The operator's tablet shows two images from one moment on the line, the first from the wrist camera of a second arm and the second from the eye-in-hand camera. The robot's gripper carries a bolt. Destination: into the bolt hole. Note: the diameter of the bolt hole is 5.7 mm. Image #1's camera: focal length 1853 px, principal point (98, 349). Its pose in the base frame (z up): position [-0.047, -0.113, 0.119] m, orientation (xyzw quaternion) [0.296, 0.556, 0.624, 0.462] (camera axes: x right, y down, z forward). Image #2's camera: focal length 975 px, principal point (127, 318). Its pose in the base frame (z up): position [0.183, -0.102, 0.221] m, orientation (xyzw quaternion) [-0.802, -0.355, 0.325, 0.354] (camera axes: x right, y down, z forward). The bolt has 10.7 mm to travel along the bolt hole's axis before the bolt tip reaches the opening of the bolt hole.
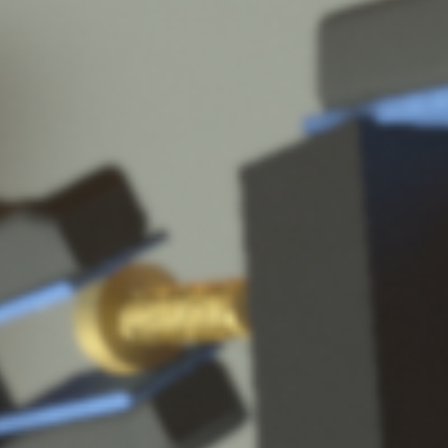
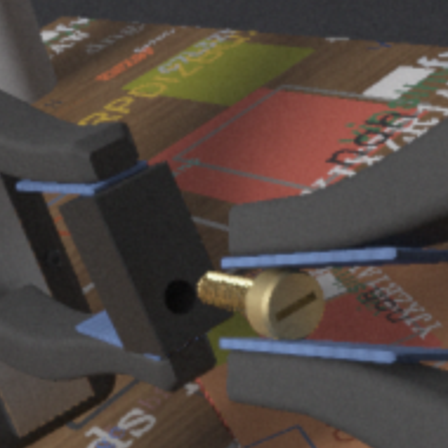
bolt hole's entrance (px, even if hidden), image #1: (318, 269)
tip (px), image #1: (254, 307)
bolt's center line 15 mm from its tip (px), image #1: (159, 314)
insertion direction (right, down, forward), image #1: [0.42, -0.13, -0.90]
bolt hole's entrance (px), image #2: (179, 297)
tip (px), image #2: (212, 288)
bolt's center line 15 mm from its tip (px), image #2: (265, 299)
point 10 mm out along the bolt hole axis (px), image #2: (209, 297)
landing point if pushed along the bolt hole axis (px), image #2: (179, 288)
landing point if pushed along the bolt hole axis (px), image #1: (326, 285)
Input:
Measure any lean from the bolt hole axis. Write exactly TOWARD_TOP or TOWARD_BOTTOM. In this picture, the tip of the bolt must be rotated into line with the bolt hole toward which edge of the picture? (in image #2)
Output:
TOWARD_BOTTOM
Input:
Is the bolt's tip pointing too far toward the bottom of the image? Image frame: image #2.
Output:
No
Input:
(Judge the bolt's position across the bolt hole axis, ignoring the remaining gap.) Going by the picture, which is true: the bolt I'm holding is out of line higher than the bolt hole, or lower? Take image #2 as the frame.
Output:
higher
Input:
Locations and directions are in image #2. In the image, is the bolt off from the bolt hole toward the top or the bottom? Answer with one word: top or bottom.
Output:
top
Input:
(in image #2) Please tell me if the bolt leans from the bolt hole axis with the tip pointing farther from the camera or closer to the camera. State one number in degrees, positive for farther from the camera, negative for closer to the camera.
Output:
0
